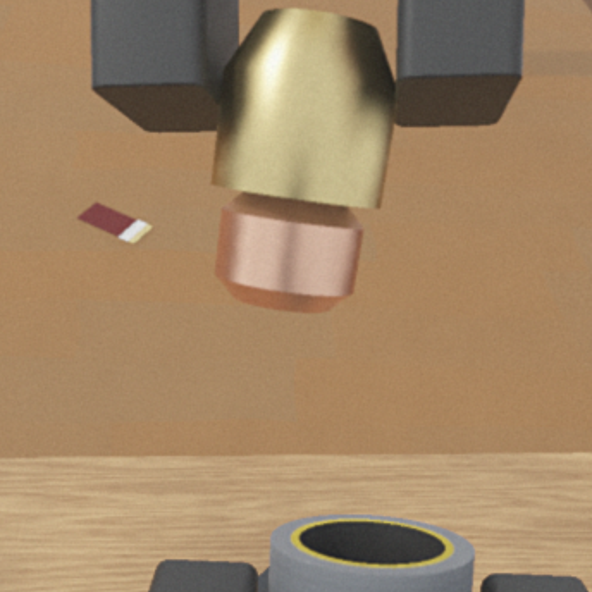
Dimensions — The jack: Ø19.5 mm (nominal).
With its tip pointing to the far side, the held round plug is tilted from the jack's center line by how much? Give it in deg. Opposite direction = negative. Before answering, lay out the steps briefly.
If it were straight, the held round plug would be seen about 90° from end-on
It's seen about 81° from end-on
Its tail end leans 90 - 81 = 9° to the near side, so its tip points to the far side
=> +9

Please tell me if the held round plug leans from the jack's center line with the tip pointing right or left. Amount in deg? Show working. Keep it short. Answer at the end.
Tip at (281, 302)
30 mm back along its center line: (314, 65)
If it were straight, that would be at (290, 70)
The difference has a component of 25.1 px right
At about 7.85 px/mm, that's 25.1 / 7.85 = 3.2 mm
Its tail end leans asin(3.2 / 30) = 6° that way, so its tip points left
=> 6° left

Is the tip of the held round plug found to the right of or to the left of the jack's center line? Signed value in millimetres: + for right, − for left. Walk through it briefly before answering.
Tip at (281, 302), jack at (371, 541)
Gap along the axis ≈ 31.1 mm
Pushed straight in, it lands at (272, 527)
Its miss has a component of 99.2 px left
Scale that way ≈ 7.35 px/mm
Offset = 99.2 / 7.35 = 13.5 mm
=> -13.5

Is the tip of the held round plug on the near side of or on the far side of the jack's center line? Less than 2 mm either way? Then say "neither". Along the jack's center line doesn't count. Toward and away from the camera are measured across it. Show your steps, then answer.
Tip at (281, 302), jack at (371, 541)
Gap along the axis ≈ 31.1 mm
Pushed straight in, it lands at (272, 527)
Its miss has a component of 8.6 px to the far side
Scale that way ≈ 2.11 px/mm
Offset = 8.6 / 2.11 = 4.1 mm
=> far side

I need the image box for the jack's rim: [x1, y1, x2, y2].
[299, 521, 445, 565]

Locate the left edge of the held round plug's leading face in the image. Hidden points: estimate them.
(233, 295)

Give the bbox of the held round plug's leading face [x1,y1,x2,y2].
[232, 292, 329, 313]

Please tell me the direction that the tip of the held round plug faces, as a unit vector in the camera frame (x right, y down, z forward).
[-0.14, 0.95, 0.26]

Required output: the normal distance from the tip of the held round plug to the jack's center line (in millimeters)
14.1
